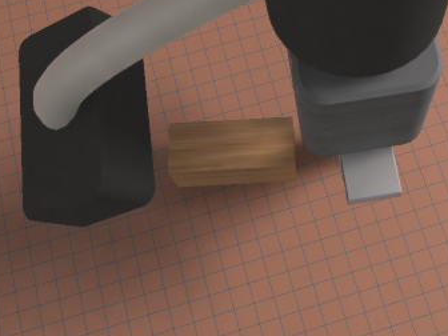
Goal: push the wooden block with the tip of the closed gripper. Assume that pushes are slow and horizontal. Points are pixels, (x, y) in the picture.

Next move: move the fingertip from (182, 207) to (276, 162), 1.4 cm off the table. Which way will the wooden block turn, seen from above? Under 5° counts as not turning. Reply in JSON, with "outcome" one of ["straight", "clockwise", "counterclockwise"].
{"outcome": "counterclockwise"}

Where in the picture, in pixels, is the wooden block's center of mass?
(234, 152)

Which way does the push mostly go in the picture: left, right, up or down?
right
